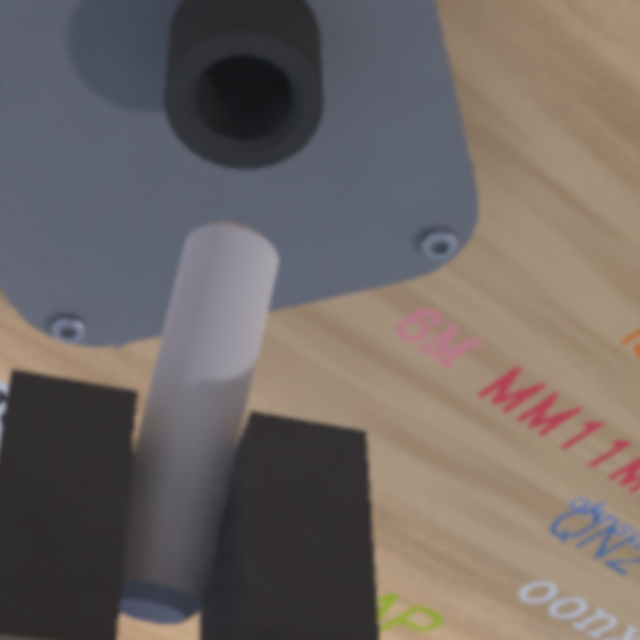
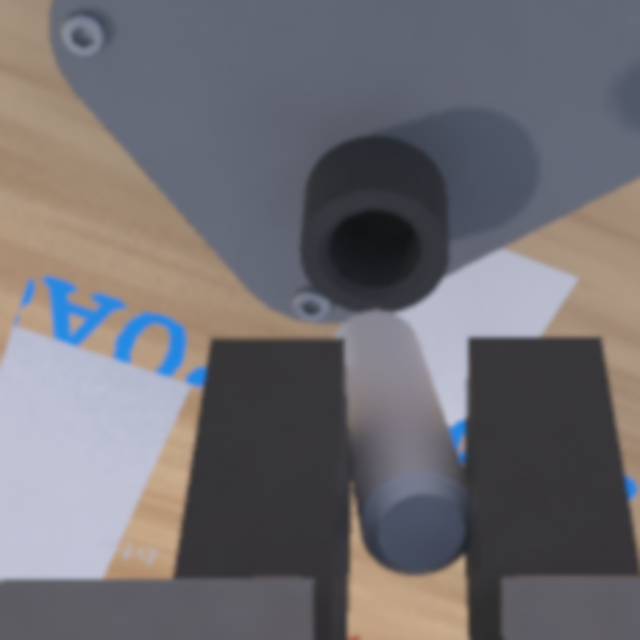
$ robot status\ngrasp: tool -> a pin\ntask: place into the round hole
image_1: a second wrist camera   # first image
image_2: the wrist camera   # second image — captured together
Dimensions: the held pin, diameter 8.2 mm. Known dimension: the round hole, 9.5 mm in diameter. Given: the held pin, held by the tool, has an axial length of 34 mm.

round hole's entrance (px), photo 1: [243, 104]
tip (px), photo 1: [234, 242]
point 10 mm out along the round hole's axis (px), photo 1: [242, 171]
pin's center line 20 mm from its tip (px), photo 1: [186, 446]
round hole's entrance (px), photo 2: [374, 254]
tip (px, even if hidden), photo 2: [374, 349]
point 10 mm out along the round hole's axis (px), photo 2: [373, 315]
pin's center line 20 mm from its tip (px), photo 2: [398, 443]
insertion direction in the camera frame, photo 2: [-0.01, -0.70, 0.72]
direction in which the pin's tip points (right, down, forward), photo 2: [-0.12, -0.44, 0.89]
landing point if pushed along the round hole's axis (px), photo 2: [376, 239]
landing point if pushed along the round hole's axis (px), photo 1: [237, 120]
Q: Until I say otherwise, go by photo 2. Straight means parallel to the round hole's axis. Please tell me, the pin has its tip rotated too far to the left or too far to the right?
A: Too far to the left.
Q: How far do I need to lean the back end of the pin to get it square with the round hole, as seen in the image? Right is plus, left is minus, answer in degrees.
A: -6°
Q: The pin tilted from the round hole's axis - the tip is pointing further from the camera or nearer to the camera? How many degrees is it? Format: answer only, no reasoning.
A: further, 18 degrees
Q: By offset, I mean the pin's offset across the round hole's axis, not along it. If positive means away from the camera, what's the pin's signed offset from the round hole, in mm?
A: -2 mm
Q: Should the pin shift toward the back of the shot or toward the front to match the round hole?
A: Toward the back
